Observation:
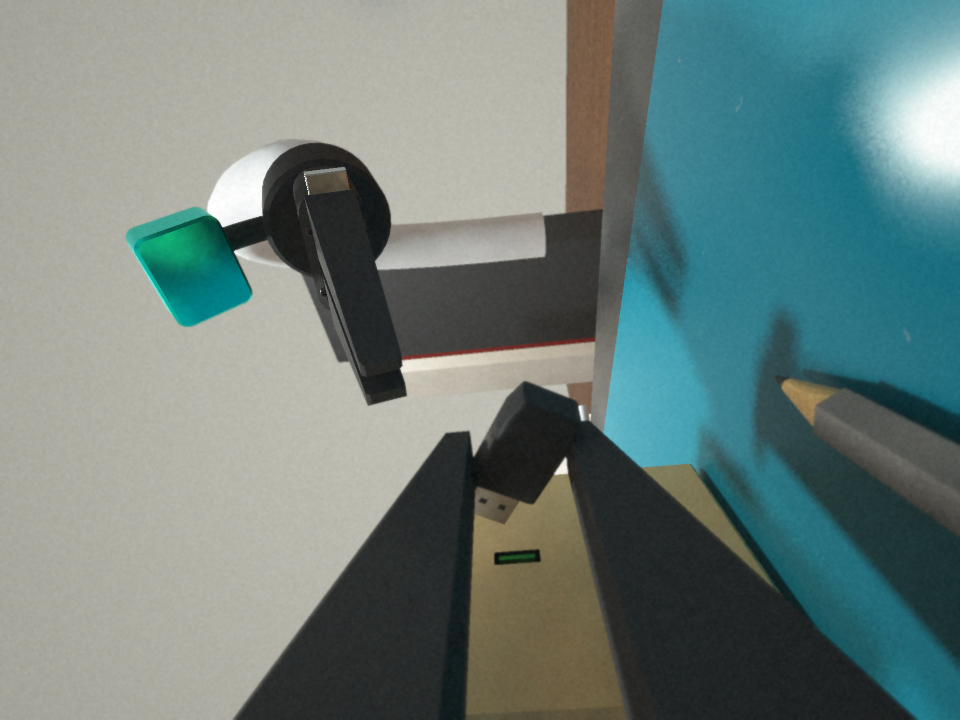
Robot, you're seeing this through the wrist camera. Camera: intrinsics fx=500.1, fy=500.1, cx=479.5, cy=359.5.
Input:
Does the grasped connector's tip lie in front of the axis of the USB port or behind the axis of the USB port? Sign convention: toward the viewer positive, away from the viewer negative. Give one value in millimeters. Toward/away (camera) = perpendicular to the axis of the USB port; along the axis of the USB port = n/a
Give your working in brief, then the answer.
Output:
Leading end at x=484, y=511, USB port at x=517, y=557
Gap along the axis ≈ 12.6 mm
Pushed straight in, it lands at x=489, y=549
Its miss has a component of 10.5 px away from the viewer
Scale that way ≈ 2.63 px/mm
Offset = 10.5 / 2.63 = 4.0 mm
Answer: -4.0
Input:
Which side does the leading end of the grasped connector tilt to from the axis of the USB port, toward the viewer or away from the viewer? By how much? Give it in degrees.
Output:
13 degrees away
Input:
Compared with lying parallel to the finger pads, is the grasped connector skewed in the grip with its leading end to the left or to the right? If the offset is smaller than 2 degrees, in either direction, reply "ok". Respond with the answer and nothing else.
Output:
left
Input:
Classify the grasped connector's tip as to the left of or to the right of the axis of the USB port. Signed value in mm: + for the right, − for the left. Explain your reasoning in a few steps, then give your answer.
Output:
Leading end at x=484, y=511, USB port at x=517, y=557
Gap along the axis ≈ 12.6 mm
Pushed straight in, it lands at x=489, y=549
Its miss has a component of 27.2 px to the left
Scale that way ≈ 3.7 px/mm
Offset = 27.2 / 3.7 = 7.4 mm
Answer: -7.4
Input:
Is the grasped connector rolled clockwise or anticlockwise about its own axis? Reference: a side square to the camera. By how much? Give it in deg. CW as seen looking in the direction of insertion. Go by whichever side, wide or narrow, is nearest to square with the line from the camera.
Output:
21 degrees anticlockwise
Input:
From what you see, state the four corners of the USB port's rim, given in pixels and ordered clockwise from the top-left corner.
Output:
x=494, y=552, x=539, y=548, x=541, y=562, x=494, y=565
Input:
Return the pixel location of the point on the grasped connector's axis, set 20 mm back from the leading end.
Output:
x=516, y=459
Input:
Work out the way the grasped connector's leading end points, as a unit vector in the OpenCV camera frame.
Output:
[-0.39, 0.79, 0.48]
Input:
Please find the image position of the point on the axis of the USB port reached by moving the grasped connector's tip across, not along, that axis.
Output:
x=513, y=518
